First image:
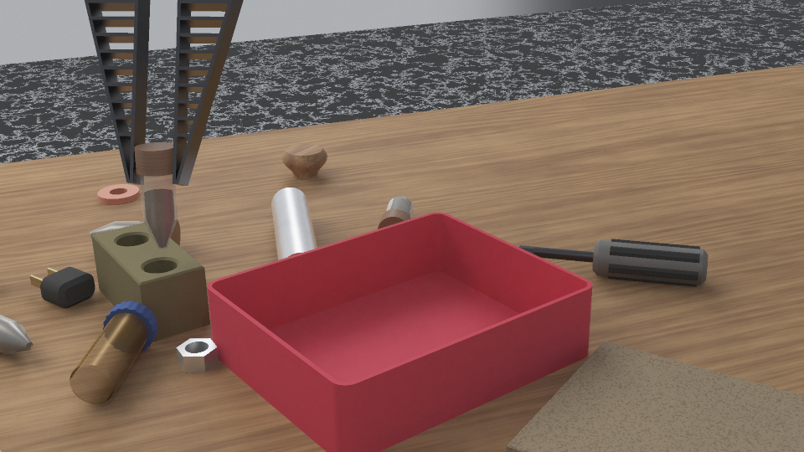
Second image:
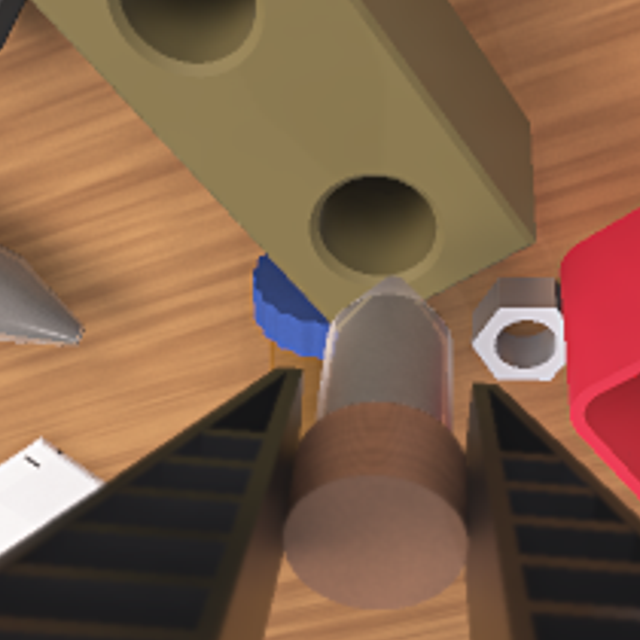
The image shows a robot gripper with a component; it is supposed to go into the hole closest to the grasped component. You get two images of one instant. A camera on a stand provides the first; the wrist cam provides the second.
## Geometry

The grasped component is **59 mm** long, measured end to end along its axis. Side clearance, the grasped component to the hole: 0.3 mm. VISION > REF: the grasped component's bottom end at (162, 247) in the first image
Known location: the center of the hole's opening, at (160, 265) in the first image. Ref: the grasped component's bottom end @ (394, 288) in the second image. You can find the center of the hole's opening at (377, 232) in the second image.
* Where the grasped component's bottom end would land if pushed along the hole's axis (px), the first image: (164, 266)
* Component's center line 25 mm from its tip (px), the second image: (387, 382)
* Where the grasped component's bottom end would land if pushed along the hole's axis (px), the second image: (397, 244)
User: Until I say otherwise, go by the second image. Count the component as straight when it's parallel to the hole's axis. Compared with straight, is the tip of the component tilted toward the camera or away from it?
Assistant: The tip is tilted 6° away from the camera.
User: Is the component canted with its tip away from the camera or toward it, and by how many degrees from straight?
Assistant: Tip away from the camera, 6°
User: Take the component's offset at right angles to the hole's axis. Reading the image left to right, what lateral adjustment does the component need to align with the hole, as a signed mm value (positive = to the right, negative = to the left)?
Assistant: -3.4 mm
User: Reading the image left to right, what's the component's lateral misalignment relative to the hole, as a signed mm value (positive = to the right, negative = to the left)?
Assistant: +3.4 mm
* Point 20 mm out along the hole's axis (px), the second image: (369, 311)
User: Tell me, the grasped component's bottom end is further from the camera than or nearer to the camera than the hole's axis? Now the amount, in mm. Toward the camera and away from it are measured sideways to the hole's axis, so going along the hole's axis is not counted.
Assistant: Further, 1.8 mm
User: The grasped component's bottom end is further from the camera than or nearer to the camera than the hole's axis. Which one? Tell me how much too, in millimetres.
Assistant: Further, 1.8 mm
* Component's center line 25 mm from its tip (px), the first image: (159, 205)
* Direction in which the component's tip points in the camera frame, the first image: [0.00, 0.96, 0.29]
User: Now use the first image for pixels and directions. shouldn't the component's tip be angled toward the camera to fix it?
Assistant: no
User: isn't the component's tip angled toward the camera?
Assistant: yes
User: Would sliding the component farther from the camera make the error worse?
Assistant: No
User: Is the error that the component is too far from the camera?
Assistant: No
